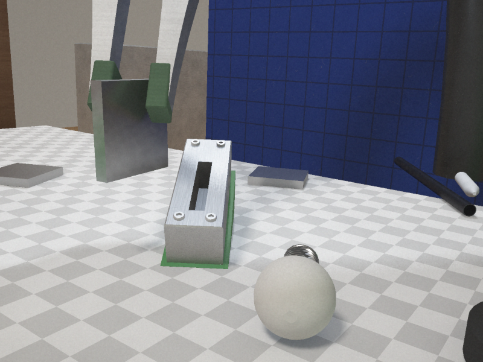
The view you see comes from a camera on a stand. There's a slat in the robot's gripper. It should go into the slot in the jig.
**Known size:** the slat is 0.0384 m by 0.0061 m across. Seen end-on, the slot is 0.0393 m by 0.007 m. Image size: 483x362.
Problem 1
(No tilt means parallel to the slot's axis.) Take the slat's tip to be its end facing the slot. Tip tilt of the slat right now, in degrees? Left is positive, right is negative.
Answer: +2°
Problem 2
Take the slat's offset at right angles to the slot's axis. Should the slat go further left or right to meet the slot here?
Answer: right
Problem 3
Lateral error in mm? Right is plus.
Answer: -29.3 mm
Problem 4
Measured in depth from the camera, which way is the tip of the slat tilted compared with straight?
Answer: Toward the camera
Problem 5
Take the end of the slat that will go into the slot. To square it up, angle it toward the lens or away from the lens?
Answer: Away from the lens
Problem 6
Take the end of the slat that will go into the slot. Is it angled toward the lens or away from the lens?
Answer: Toward the lens
